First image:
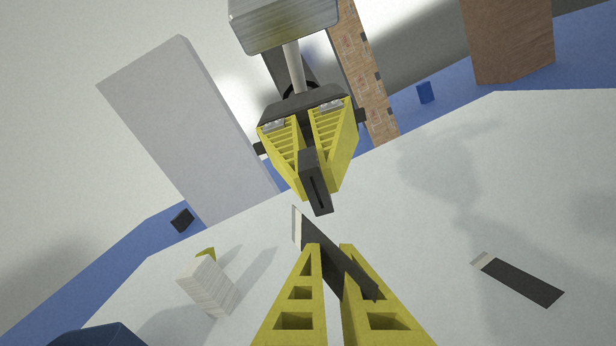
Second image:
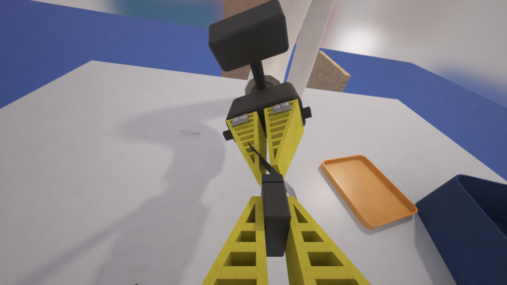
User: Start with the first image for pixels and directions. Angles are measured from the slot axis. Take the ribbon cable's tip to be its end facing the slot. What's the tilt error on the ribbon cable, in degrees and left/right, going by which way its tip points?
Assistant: 27° left
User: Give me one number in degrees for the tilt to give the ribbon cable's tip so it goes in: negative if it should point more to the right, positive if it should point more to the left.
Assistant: -27°
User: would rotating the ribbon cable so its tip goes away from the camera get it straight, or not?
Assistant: no
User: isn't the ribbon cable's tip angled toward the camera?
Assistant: no
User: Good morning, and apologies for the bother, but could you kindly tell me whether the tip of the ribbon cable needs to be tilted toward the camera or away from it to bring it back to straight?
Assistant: Toward
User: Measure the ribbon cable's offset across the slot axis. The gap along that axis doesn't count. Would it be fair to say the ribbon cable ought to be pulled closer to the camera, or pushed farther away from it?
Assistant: pulled
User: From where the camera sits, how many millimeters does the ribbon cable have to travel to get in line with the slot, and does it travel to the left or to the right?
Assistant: 12.9 mm, to the right
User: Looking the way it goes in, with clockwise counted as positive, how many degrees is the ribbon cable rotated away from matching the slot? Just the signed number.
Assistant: +23
